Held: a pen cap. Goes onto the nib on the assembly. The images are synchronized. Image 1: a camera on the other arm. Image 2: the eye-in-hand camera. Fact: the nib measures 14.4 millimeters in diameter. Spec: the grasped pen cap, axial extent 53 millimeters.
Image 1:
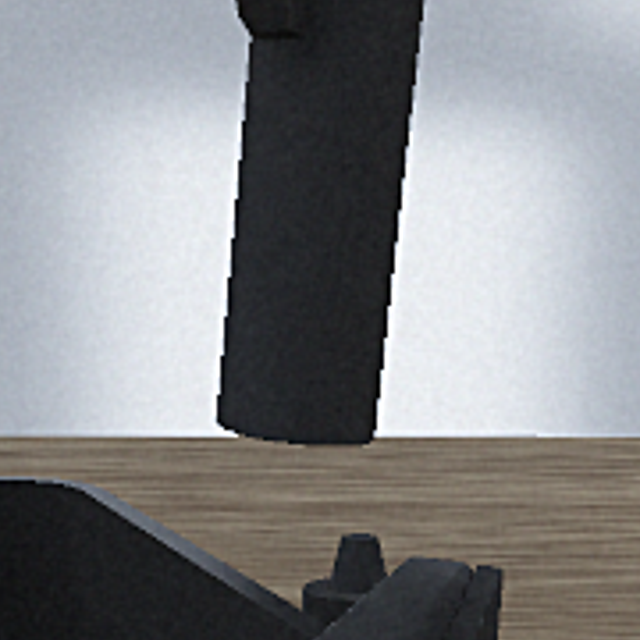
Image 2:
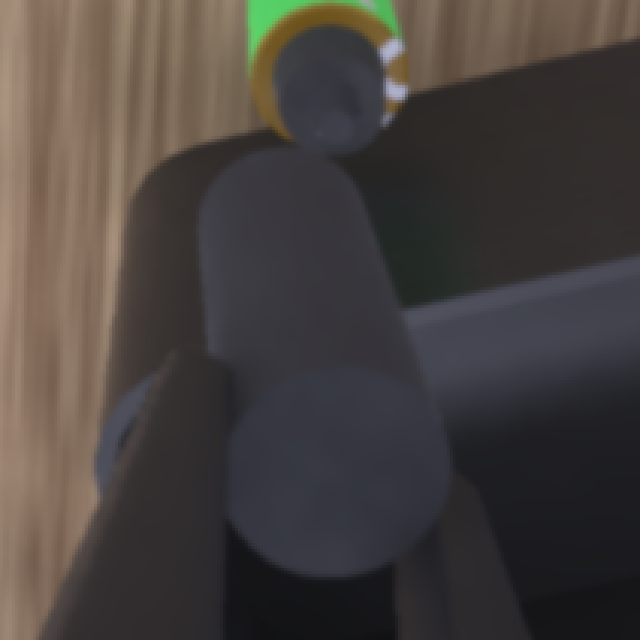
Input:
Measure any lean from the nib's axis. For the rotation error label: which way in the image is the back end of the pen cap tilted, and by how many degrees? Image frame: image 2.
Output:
Right, 4°
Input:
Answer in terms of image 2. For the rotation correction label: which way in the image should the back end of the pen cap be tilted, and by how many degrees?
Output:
Left, 4°
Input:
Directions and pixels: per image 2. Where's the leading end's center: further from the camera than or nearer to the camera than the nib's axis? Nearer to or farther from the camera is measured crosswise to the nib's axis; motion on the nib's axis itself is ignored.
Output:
Further
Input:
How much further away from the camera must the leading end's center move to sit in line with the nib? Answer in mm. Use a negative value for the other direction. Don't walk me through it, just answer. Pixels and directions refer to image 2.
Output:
-5.9
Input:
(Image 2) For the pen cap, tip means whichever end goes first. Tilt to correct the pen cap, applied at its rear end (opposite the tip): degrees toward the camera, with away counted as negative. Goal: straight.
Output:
-5°
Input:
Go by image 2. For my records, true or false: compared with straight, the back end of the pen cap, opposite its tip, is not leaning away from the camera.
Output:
True
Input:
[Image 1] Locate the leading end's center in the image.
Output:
[295, 431]
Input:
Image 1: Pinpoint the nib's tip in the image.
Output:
[359, 537]
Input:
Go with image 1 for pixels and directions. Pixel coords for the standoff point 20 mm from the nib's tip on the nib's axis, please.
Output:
[360, 365]
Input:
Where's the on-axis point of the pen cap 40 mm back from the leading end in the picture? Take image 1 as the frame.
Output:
[331, 85]
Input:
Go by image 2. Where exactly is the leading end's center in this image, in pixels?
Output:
[282, 225]
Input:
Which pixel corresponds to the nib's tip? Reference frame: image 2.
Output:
[336, 127]
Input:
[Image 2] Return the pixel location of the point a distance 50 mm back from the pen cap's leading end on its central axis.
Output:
[332, 454]
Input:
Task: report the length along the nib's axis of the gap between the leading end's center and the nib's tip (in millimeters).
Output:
11.7 mm
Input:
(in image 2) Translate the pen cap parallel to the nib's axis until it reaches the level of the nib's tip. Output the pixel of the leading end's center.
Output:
[279, 179]
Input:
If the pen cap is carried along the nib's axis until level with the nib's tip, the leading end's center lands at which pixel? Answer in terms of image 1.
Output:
[296, 528]
